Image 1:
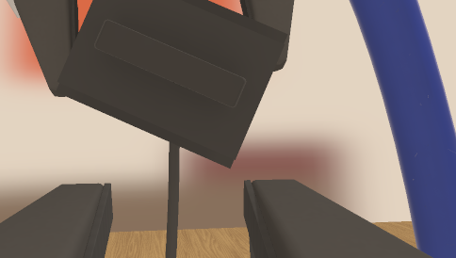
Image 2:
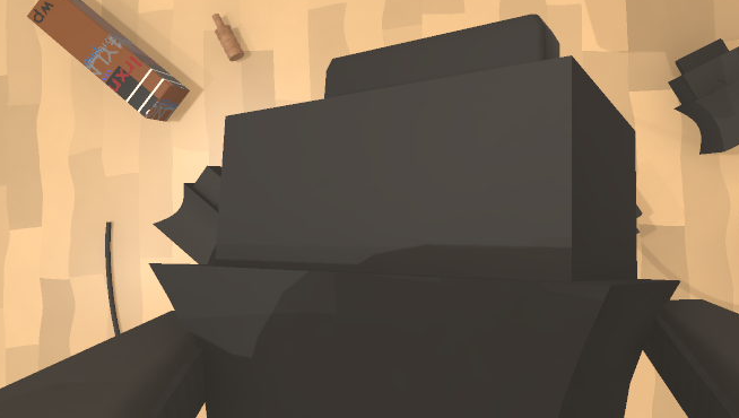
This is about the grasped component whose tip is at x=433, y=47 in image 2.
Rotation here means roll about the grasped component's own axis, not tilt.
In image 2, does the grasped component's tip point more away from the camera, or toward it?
away
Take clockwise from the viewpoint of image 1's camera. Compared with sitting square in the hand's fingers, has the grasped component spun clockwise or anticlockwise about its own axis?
clockwise
